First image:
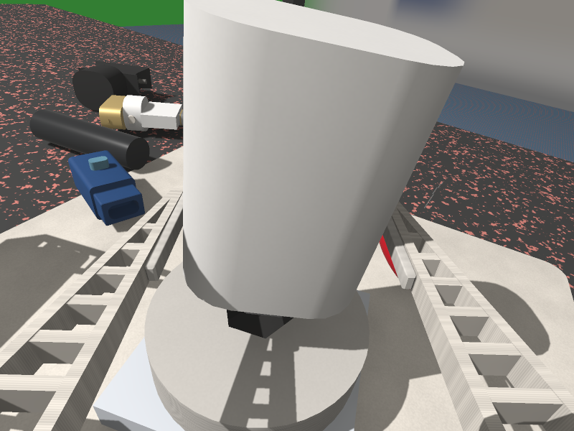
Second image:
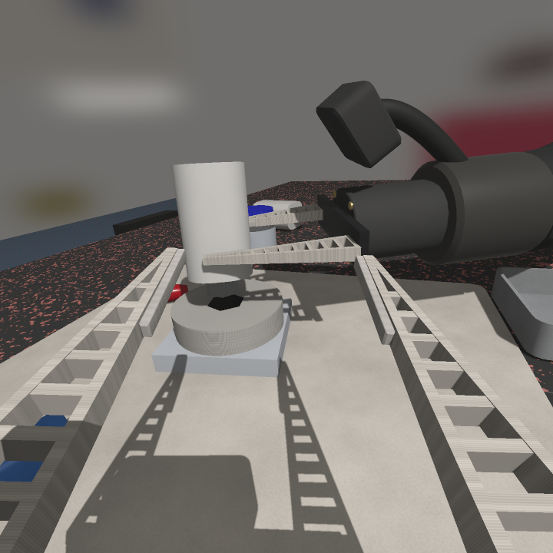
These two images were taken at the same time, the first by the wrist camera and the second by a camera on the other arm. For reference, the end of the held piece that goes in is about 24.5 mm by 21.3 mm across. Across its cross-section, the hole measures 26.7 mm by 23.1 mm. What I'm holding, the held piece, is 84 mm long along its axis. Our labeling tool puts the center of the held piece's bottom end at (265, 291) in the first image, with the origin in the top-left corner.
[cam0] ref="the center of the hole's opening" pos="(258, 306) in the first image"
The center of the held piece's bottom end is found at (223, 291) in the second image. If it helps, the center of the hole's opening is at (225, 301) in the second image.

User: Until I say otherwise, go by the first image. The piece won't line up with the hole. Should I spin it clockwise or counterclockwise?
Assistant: Spin it 17° clockwise.
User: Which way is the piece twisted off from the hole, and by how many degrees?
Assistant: Counterclockwise, 17°
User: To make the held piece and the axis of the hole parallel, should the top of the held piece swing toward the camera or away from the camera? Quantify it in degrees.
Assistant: Away, 1°
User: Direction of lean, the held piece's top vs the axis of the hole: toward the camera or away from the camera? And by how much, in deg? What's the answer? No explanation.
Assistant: Toward, 1°
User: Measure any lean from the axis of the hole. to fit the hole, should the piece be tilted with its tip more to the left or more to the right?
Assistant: right
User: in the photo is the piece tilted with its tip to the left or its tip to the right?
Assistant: left
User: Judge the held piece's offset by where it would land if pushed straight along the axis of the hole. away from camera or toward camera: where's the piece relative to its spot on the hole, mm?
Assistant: away from camera, 1.0 mm
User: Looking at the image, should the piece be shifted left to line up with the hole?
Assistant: Yes
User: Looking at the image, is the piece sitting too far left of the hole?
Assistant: No
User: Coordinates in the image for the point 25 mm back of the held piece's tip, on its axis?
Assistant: (277, 239)
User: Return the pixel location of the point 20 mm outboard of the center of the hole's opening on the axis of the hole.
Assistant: (262, 267)
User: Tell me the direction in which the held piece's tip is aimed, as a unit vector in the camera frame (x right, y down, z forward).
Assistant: [-0.19, 0.78, 0.60]
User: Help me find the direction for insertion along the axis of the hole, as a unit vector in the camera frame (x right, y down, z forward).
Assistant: [-0.12, 0.80, 0.58]
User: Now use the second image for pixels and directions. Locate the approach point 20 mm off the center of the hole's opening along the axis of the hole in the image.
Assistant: (222, 275)
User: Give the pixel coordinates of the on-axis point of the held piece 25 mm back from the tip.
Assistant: (219, 257)
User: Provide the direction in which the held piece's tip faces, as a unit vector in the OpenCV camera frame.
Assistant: [0.05, 0.95, 0.31]
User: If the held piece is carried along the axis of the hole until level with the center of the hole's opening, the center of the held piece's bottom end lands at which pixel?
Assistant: (224, 300)
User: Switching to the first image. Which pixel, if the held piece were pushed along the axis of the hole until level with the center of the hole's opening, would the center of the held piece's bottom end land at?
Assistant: (263, 304)
